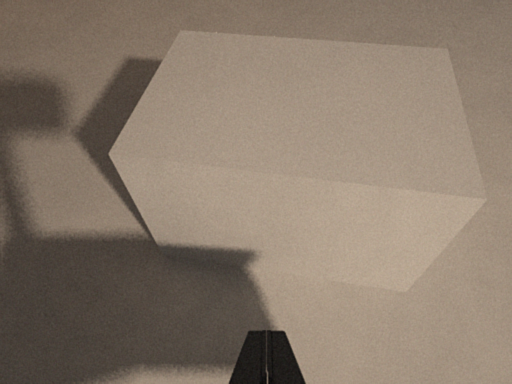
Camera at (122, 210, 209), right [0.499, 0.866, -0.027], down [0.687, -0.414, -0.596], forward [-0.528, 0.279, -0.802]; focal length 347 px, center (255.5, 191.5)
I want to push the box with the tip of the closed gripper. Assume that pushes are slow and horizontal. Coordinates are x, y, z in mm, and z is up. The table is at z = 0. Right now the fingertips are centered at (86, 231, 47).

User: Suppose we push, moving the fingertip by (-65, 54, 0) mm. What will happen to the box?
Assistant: It slides along with almost no turn.
